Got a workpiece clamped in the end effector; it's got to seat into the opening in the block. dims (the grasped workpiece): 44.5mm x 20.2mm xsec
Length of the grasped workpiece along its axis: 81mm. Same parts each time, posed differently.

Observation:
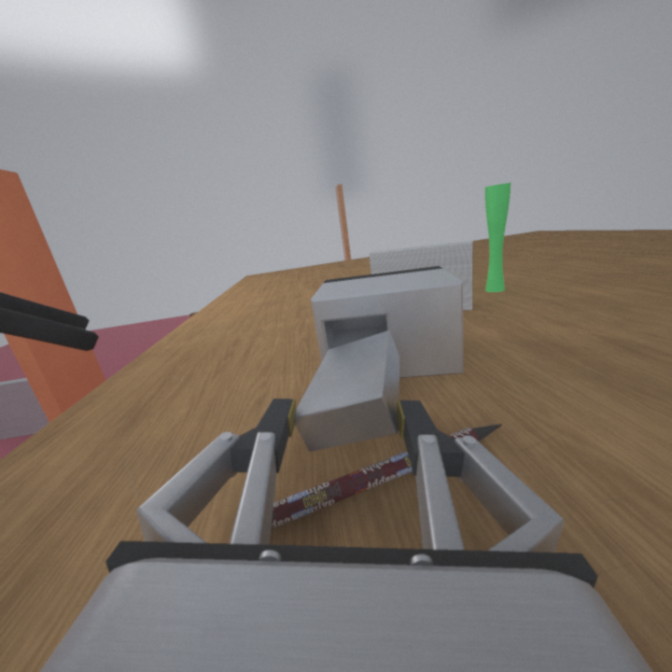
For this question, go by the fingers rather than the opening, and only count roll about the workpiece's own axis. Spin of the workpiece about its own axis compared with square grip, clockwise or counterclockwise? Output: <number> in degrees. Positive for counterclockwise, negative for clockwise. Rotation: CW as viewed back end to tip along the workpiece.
22
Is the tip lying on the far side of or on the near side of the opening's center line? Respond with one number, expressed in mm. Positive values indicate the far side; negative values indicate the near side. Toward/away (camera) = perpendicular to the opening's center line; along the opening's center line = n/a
3.0
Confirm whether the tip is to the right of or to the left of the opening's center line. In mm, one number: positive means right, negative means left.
6.3
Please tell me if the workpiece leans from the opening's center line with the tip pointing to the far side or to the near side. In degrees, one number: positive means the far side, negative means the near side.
-2

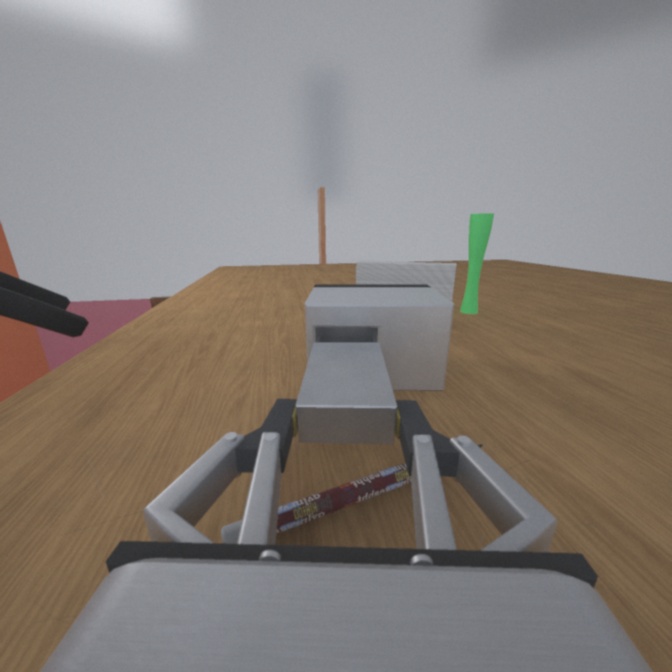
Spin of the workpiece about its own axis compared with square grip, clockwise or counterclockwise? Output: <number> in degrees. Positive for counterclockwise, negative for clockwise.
0
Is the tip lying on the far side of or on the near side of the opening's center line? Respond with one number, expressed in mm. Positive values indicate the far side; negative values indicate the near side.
0.0
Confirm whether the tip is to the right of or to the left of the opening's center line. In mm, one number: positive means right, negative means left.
0.0
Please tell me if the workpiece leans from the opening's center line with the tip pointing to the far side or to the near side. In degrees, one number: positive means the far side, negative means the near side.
0

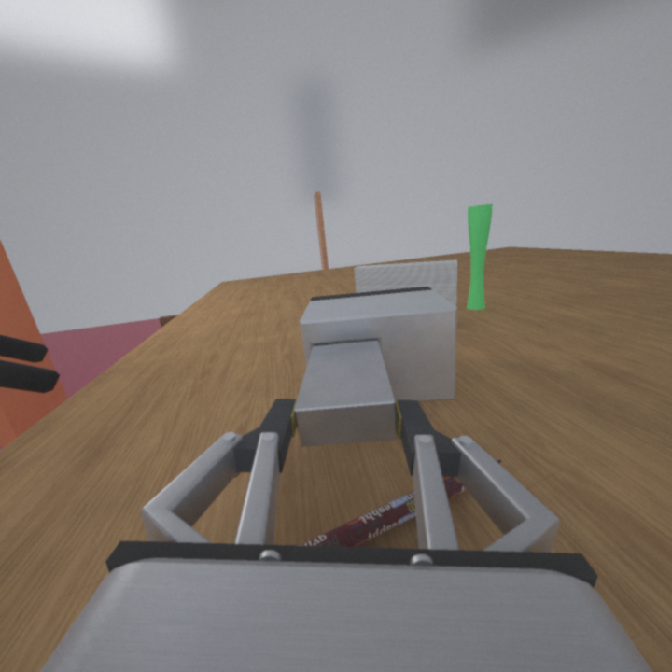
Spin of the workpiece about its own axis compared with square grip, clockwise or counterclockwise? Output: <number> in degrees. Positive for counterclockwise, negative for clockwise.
6
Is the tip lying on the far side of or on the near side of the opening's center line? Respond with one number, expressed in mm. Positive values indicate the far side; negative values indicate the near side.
-5.8
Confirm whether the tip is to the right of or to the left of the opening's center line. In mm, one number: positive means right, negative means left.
-0.4
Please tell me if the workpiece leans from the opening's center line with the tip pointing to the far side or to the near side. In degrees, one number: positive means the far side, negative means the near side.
0

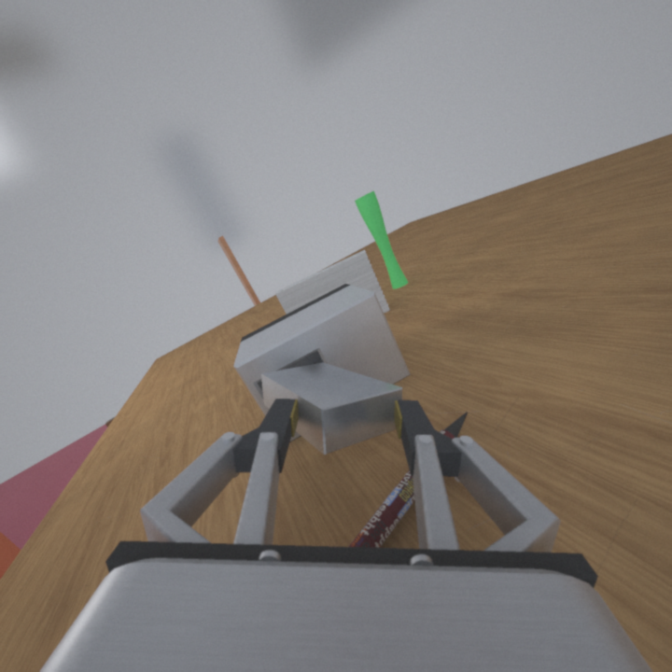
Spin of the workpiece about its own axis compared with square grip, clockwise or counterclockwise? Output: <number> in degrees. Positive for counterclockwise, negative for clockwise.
4
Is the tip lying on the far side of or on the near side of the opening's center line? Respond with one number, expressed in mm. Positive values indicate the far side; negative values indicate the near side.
-4.5
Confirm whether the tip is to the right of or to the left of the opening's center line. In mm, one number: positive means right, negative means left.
-0.9
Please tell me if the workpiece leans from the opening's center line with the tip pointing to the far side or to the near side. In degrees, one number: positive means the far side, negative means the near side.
4

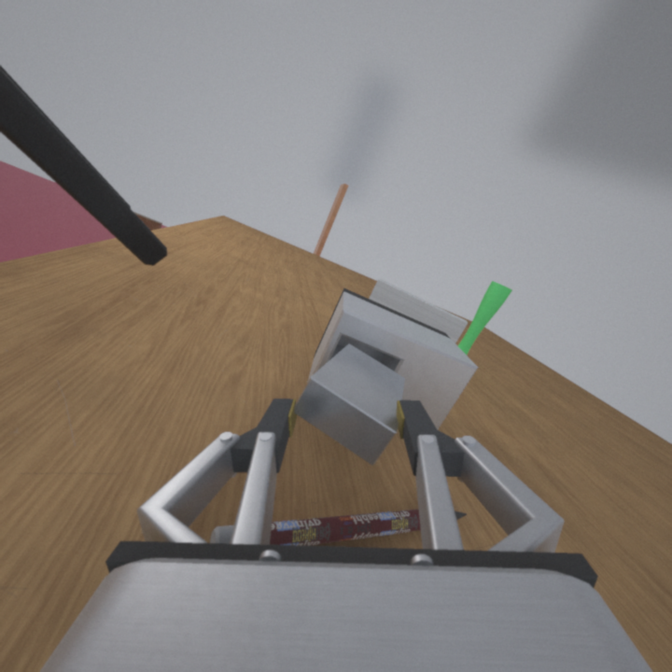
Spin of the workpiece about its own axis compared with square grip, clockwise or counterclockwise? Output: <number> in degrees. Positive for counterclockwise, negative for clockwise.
-29
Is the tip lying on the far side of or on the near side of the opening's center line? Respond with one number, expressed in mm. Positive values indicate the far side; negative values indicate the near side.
0.4
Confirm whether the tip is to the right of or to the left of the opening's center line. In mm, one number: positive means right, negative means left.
2.4
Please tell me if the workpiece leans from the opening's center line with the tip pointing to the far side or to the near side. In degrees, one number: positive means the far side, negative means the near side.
11

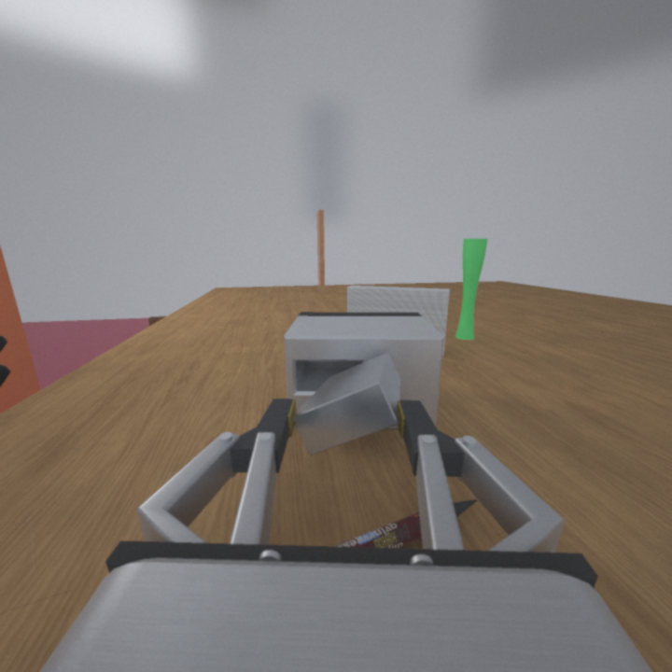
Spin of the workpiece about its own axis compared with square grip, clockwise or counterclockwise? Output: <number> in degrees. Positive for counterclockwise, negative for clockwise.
25
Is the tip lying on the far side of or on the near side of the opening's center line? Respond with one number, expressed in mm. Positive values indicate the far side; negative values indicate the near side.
-2.0
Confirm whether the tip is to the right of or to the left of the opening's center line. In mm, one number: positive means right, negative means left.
25.2
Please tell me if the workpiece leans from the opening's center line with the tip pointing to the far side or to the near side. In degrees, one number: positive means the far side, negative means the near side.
9

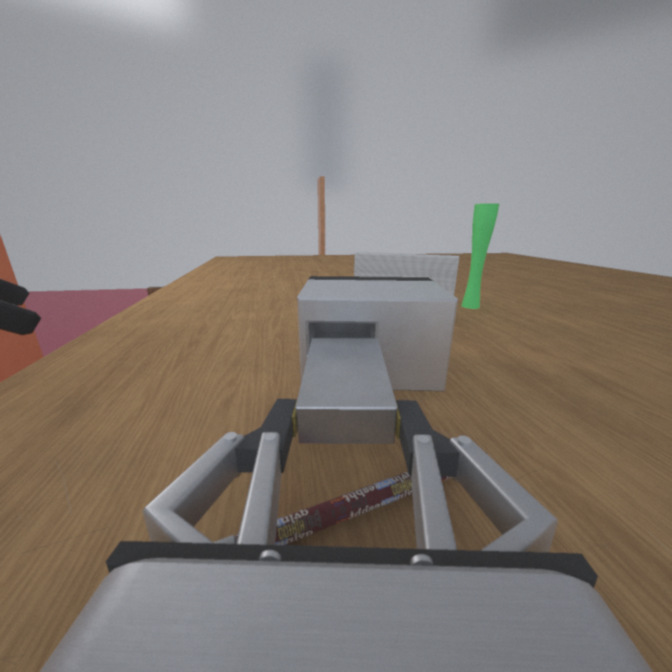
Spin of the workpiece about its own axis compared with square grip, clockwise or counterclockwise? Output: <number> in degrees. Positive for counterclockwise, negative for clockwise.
0
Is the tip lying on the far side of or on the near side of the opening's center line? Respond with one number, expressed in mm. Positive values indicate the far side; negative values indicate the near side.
4.1
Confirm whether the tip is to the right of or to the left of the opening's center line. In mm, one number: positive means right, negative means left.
2.3
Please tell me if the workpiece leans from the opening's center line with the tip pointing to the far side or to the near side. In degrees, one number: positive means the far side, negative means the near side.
-1

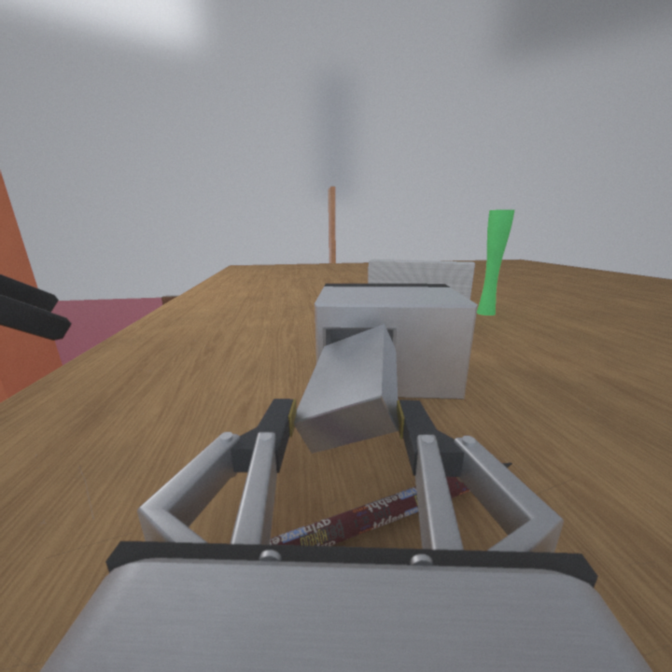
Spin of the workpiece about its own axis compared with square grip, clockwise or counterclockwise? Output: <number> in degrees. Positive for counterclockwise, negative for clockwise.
25
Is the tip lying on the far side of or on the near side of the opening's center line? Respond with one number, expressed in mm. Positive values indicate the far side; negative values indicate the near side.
-2.8
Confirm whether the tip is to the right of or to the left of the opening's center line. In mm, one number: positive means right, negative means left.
0.3
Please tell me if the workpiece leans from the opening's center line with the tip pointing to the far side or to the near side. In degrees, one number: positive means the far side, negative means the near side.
-5
